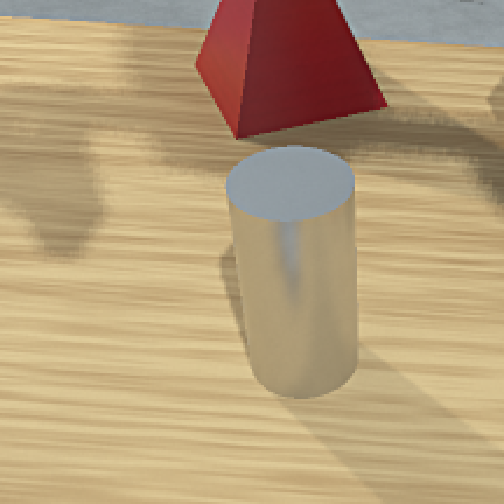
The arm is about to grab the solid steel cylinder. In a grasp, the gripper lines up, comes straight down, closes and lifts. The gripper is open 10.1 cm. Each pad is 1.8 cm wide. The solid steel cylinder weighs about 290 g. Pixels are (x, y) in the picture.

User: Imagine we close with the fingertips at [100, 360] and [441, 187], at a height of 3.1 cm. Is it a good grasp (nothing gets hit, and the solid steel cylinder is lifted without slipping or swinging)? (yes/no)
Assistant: yes
